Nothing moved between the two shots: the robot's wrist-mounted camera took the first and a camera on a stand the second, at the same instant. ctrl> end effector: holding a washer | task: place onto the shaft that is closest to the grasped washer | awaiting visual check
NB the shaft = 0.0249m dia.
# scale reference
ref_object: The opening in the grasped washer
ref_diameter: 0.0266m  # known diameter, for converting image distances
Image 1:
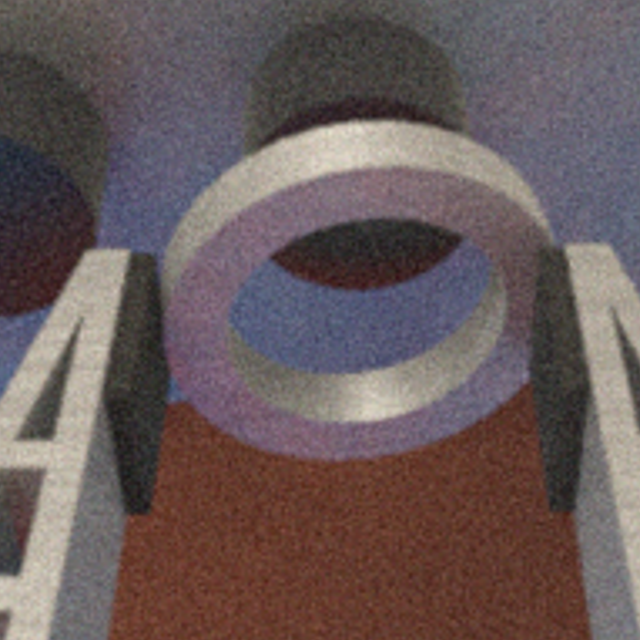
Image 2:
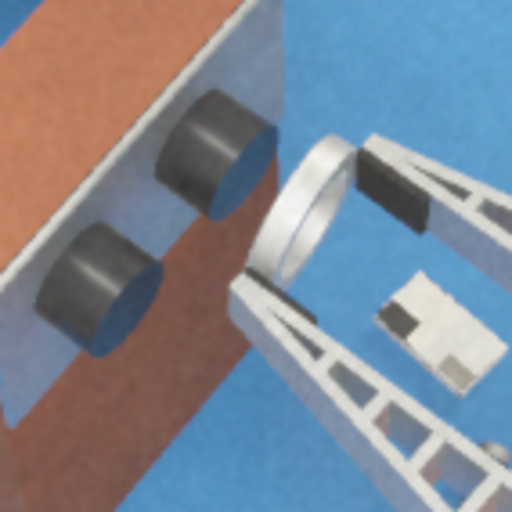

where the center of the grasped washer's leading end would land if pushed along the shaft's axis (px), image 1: (351, 200)
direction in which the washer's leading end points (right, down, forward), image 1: [-0.13, -0.68, 0.72]
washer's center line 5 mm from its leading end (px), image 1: (364, 314)
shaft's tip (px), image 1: (360, 199)
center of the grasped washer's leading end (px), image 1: (356, 279)
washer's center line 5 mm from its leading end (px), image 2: (308, 222)
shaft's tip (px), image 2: (245, 174)
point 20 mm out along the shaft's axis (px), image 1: (370, 328)
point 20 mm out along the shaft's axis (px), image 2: (318, 226)
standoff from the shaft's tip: 13 mm
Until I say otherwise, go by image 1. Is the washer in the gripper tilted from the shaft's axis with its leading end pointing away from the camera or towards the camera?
towards
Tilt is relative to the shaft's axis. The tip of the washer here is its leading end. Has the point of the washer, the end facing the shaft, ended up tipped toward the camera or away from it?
Toward the camera
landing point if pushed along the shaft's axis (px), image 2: (242, 177)
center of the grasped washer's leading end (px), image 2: (288, 210)
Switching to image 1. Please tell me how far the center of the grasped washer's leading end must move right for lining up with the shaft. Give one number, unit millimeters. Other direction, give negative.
+1
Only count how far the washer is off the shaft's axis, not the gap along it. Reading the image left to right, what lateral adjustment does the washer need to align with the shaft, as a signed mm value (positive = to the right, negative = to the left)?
+1 mm
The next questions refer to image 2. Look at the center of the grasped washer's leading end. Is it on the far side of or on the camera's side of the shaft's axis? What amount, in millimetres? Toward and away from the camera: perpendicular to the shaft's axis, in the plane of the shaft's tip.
0 mm
